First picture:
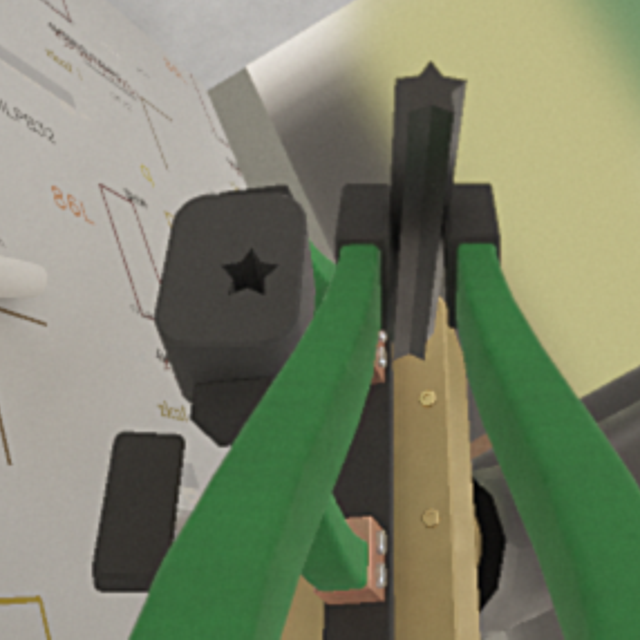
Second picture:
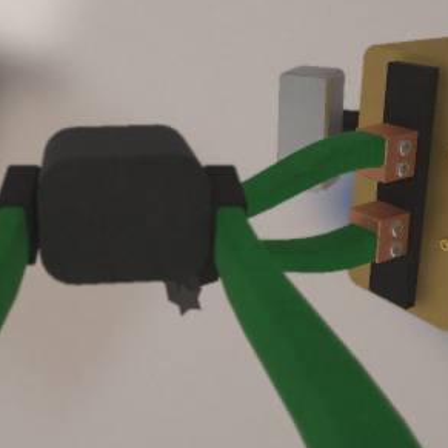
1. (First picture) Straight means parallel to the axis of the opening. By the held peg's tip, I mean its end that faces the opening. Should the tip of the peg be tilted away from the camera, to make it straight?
No

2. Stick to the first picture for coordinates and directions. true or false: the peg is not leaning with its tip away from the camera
false

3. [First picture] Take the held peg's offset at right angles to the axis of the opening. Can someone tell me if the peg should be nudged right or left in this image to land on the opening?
It should be nudged left.

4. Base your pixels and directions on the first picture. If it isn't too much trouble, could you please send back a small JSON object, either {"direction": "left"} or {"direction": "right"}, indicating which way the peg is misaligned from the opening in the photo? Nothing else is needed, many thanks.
{"direction": "right"}

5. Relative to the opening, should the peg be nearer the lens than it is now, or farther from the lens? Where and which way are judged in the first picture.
Farther

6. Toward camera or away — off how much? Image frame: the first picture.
19.7 mm toward the camera.

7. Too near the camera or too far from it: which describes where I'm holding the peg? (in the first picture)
Too near the camera.
